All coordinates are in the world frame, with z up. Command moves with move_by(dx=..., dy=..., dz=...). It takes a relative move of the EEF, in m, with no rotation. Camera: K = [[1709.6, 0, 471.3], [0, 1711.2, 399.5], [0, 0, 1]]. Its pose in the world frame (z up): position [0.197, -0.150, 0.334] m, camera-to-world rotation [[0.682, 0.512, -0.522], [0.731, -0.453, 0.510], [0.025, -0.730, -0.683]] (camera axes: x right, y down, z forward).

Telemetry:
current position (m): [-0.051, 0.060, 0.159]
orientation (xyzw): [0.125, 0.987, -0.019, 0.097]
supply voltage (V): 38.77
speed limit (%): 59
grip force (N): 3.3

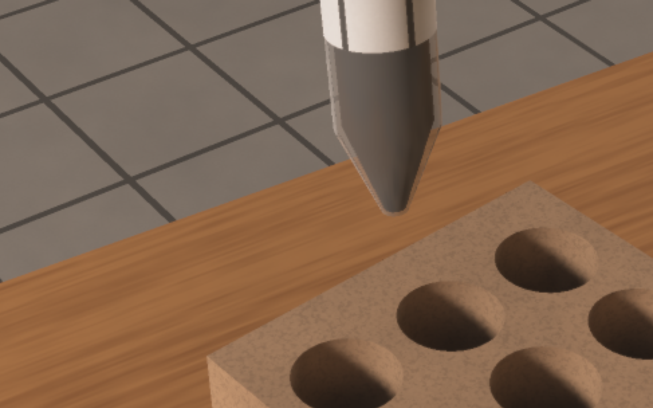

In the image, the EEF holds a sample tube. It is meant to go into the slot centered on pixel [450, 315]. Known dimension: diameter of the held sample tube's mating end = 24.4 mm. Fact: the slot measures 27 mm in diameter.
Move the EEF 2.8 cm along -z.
move_by(dx=0.000, dy=0.000, dz=-0.028)
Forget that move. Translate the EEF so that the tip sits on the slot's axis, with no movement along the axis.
move_by(dx=0.004, dy=0.014, dz=0.000)
